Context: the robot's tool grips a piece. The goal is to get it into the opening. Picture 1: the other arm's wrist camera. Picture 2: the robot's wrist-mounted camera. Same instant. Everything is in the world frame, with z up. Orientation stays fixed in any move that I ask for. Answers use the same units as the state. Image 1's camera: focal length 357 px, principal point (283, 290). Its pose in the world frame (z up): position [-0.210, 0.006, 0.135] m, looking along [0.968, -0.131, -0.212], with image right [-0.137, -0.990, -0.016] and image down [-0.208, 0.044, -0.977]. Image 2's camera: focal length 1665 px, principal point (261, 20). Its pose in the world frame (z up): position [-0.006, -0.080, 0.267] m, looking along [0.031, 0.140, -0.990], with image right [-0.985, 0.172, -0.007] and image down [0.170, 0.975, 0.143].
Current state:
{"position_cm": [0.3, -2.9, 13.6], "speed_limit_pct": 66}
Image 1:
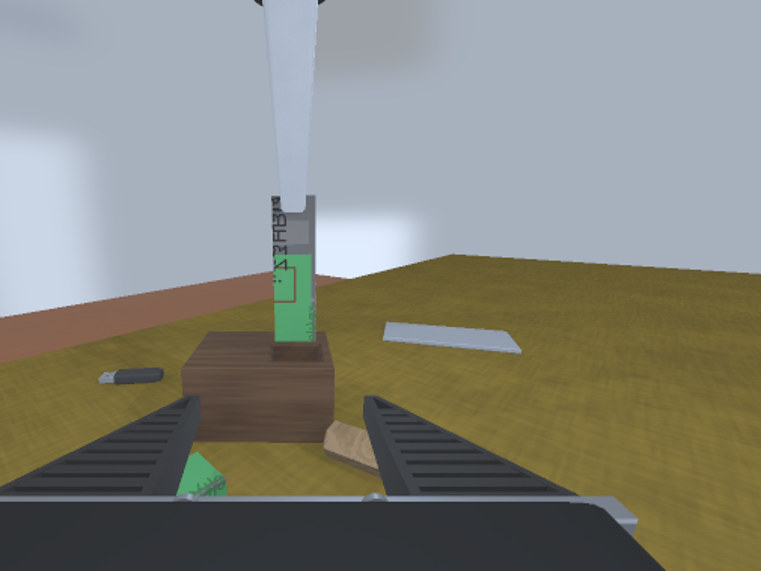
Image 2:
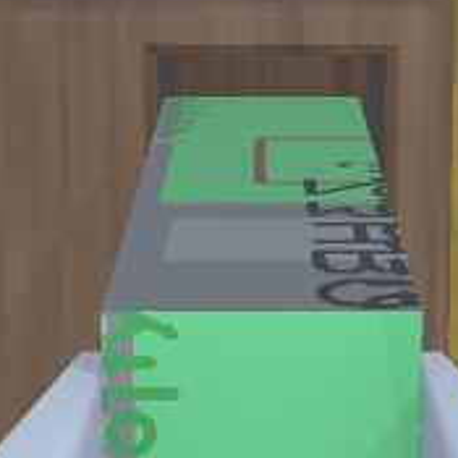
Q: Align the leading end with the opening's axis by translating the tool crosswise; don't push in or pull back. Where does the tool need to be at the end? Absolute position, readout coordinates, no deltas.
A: [0.2, -2.9, 13.6]
